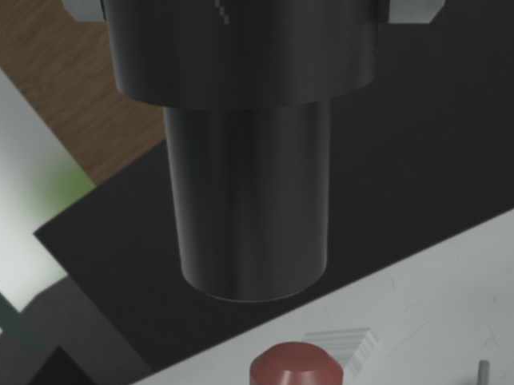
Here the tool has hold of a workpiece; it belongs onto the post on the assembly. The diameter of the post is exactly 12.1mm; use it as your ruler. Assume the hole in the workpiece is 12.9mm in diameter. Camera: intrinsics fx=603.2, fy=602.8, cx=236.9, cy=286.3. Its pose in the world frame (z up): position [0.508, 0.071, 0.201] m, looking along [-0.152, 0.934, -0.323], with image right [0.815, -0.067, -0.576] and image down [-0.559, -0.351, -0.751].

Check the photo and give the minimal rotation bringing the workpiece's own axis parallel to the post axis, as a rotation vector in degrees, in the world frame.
[-8, 4, 6]

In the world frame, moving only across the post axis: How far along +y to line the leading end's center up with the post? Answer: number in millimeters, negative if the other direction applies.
-1.8

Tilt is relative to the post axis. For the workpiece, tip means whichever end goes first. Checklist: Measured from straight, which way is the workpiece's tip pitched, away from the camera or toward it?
The tip is pitched 10° away from the camera.

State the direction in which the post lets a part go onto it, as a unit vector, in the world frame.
[-0.58, 0.03, -0.82]

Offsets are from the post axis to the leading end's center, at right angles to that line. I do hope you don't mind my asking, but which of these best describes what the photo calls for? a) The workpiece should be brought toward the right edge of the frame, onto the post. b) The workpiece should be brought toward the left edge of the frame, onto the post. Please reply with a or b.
a

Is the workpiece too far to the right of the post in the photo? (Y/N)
N

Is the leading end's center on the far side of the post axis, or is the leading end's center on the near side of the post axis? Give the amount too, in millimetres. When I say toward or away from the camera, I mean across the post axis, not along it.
1.0 mm to the far side

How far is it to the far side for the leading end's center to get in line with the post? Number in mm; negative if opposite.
-1.0

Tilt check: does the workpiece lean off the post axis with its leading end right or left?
Right

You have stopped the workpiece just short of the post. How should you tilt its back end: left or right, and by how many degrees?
Right, 2°
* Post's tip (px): (296, 355)
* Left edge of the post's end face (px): (265, 354)
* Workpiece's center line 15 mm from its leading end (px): (248, 145)
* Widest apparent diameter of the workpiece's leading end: 144 px
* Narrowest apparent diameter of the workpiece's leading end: 72 px
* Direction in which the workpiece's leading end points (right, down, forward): [0.05, 0.84, 0.53]
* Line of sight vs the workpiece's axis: 60 degrees
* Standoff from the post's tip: 12.1 mm
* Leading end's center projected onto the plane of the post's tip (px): (252, 350)
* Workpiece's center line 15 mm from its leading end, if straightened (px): (255, 139)
